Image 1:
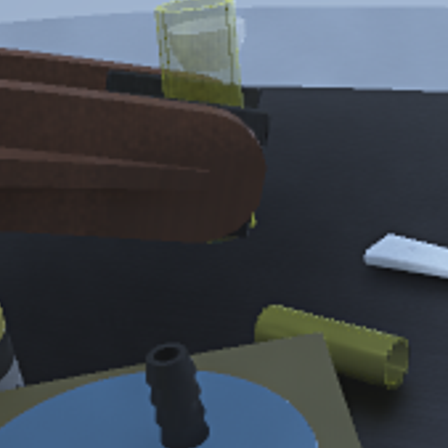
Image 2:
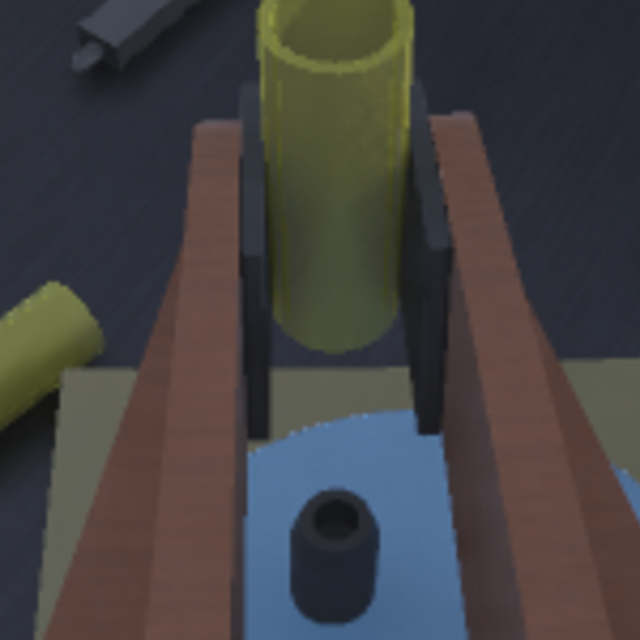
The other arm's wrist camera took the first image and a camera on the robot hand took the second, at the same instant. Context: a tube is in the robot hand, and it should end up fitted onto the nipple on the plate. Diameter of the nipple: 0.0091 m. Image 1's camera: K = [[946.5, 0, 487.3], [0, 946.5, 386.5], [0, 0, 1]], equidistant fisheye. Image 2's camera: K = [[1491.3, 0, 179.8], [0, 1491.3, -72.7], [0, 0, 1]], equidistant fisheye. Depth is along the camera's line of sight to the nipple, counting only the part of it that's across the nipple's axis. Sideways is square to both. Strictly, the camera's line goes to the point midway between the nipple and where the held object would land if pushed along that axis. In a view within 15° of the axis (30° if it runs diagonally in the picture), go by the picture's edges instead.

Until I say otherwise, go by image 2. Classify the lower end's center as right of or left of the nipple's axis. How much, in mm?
left, 0.8 mm

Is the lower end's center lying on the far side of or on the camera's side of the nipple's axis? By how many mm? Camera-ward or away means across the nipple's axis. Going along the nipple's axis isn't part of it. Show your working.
Image 2: lower end at (335, 301), nipple at (336, 520)
Image 1: lower end at (219, 228), nipple at (166, 354)
Let g be the gap along the axis, d the offset away from image 2's camera, and s the offset to the right in image 2
s ≈ -0.8 mm
In image 2 it looks 20.1 mm out along the axis: 0.44 g + 0.9 d + 0.01 s = 20.1
In image 1 it looks 17.6 mm out along the axis: 0.87 g - 0.07 d - 0.49 s = 17.6
Solving: g = 20.8 mm, d = 12.2 mm
Answer: far side, 12.2 mm

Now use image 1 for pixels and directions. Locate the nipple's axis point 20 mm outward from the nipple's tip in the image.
(144, 246)

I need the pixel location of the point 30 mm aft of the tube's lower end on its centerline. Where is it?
(197, 42)

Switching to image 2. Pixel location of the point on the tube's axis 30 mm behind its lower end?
(335, 73)

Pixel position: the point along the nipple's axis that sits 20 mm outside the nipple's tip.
(340, 420)

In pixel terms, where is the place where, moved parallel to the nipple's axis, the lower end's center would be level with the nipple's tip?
(332, 414)

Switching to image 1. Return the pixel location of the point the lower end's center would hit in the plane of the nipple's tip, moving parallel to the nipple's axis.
(237, 340)
